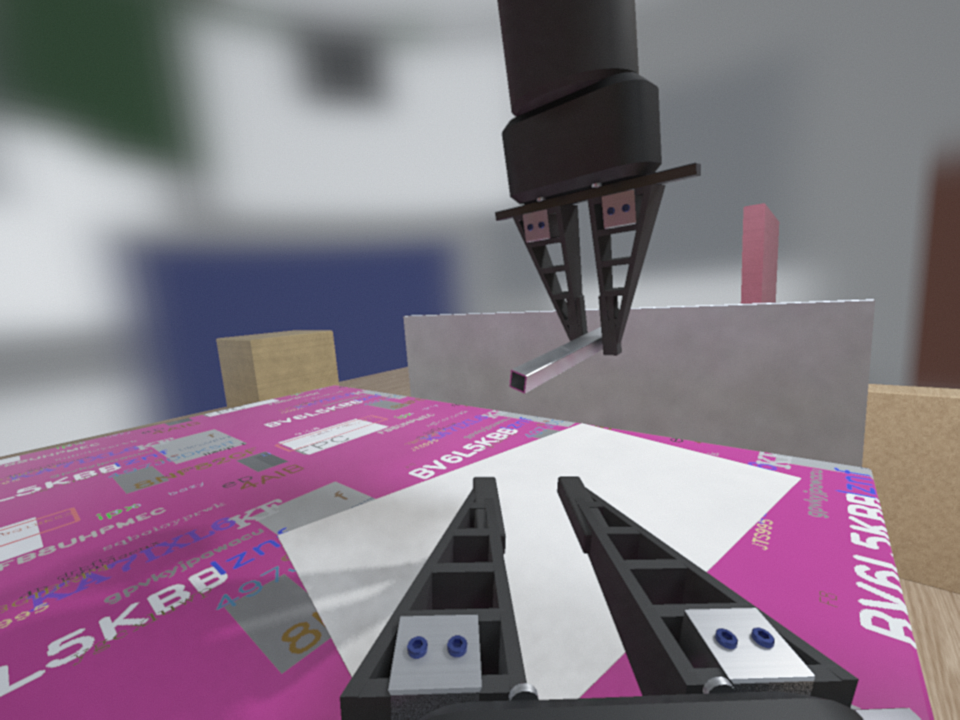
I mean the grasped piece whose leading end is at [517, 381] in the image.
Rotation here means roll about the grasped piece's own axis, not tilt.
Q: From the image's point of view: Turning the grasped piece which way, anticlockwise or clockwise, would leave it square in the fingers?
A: anticlockwise
